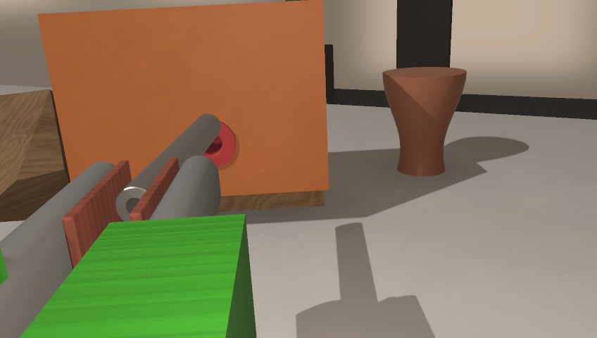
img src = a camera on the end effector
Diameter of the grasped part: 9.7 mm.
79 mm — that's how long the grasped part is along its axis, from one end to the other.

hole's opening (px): [210, 144]
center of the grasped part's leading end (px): [208, 126]
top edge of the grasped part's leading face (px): [207, 113]
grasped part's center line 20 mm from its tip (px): [196, 139]
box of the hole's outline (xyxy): [199, 133, 221, 155]
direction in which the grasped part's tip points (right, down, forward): [0.03, -0.31, 0.95]
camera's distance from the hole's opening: 22.8 cm
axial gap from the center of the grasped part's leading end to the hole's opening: 33.4 mm
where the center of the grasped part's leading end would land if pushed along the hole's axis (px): [218, 109]

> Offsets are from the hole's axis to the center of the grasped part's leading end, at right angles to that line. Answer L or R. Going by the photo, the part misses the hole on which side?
R

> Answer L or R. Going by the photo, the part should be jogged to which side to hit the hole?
L

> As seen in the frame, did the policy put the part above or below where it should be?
Above

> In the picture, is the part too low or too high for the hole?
It's too high in the picture.

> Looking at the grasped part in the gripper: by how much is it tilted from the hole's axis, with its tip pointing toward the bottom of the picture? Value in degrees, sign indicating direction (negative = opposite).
0

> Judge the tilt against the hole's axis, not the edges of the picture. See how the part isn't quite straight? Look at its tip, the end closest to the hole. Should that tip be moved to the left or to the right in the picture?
Left

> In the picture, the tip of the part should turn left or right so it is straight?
left
